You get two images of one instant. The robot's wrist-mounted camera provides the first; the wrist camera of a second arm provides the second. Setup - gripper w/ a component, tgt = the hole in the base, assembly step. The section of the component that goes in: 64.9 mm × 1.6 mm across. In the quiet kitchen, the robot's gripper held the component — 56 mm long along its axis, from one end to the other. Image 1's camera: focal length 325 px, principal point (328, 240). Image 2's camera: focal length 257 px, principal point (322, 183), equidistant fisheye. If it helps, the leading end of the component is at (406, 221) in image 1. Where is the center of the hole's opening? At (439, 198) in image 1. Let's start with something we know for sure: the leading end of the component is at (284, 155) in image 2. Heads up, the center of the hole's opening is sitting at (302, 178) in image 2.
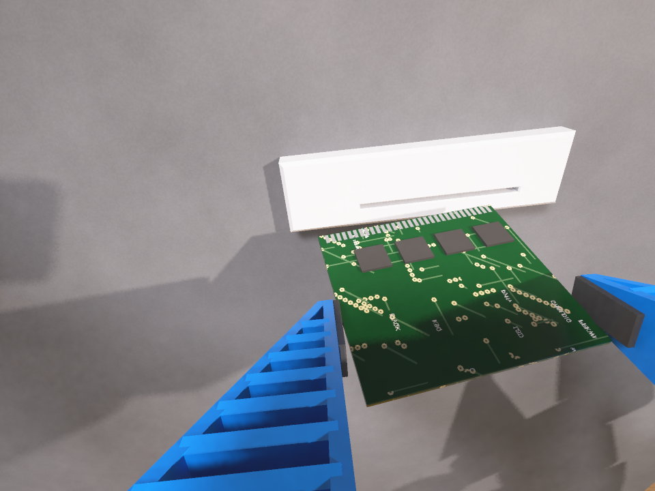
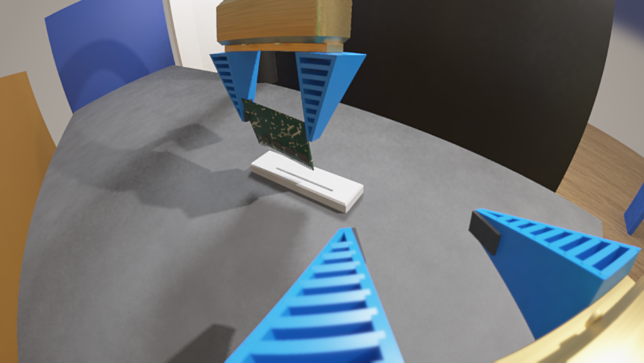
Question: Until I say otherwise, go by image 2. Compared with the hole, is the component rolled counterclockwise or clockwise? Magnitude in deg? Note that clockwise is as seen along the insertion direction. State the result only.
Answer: 1° clockwise
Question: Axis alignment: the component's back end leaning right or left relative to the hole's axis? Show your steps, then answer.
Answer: Leading end at (284, 155)
50 mm back along its center line: (271, 114)
If it were straight, that would be at (276, 104)
The difference has a component of 6.0 px left
At about 1.28 px/mm, that's 6.0 / 1.28 = 4.7 mm
Its back end leans asin(4.7 / 50) = 5° that way, so its leading end points right
Answer: left
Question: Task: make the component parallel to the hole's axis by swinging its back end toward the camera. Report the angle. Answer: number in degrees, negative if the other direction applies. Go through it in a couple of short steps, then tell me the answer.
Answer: If it were straight, the component would be seen about 58° from end-on
It's seen about 41° from end-on
Its back end leans 58 - 41 = 17° toward the camera, so its leading end points away from the camera
Answer: -17
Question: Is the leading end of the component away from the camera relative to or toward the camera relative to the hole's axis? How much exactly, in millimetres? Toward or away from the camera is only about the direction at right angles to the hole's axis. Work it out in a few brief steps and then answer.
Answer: Image 2: leading end at (284, 155), hole at (302, 178)
Image 1: leading end at (406, 221), hole at (439, 198)
Let g be the gap along the axis, d the offset away from image 2's camera, and s the offset to the right in image 2
s ≈ -12.5 mm
In image 2 it looks 22.1 mm out along the axis: 0.79 g + 0.61 d + 0.02 s = 22.1
In image 1 it looks -1.4 mm out along the axis: 0.53 g - 0.85 d - 0.07 s = -1.4
Solving: g = 17.7 mm, d = 13.7 mm
Answer: 13.7 mm away
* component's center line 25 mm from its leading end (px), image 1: (438, 274)
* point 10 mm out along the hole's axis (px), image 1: (449, 208)
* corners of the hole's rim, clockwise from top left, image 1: (362, 204), (517, 187), (516, 192), (362, 209)
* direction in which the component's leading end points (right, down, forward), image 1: [-0.22, -0.70, 0.68]
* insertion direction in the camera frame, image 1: [-0.06, -0.51, 0.86]
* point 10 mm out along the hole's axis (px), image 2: (300, 169)
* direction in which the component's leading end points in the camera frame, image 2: [0.09, 0.54, 0.84]
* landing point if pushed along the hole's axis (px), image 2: (287, 171)
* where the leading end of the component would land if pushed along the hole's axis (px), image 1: (394, 201)
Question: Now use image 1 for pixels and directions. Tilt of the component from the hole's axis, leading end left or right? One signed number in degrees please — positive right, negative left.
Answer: -9
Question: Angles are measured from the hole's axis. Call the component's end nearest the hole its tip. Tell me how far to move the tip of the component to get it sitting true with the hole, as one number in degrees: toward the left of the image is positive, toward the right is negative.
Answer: -9°
